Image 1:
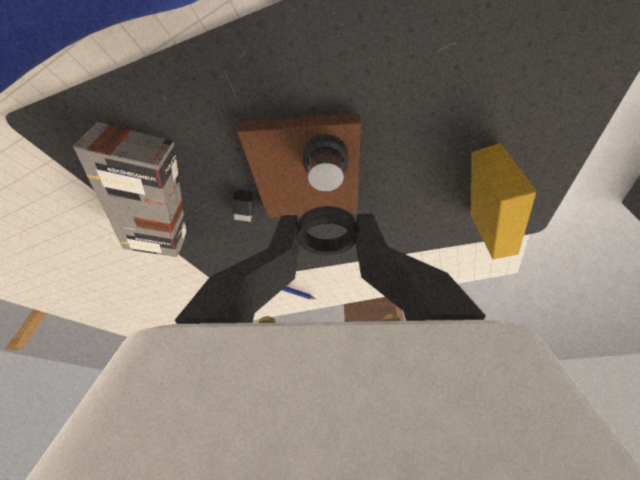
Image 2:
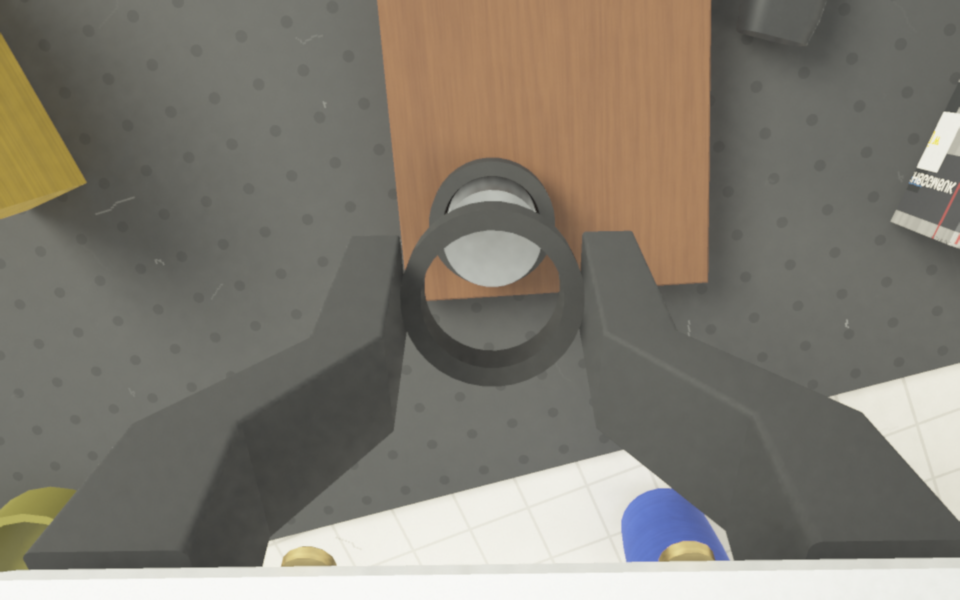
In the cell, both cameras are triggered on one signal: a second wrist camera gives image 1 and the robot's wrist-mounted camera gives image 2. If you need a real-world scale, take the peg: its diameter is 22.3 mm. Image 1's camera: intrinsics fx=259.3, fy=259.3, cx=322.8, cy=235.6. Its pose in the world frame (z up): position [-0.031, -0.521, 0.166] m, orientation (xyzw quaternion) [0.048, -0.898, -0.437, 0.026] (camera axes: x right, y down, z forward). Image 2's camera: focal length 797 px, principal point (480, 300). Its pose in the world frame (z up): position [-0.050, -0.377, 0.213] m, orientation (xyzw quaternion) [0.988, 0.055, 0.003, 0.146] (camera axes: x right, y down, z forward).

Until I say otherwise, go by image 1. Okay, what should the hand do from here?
It's lined up and straight, so push it straight on.
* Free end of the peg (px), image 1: (325, 178)
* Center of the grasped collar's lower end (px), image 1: (327, 225)
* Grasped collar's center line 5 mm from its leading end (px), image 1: (327, 233)
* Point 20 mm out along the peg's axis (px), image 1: (326, 200)
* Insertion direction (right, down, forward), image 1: [0.00, -0.79, 0.62]
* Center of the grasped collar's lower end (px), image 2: (492, 286)
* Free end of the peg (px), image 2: (492, 239)
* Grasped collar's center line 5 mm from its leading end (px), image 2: (492, 294)
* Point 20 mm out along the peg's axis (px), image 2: (492, 260)
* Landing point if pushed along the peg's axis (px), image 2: (491, 239)
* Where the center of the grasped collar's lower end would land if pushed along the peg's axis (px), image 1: (326, 178)
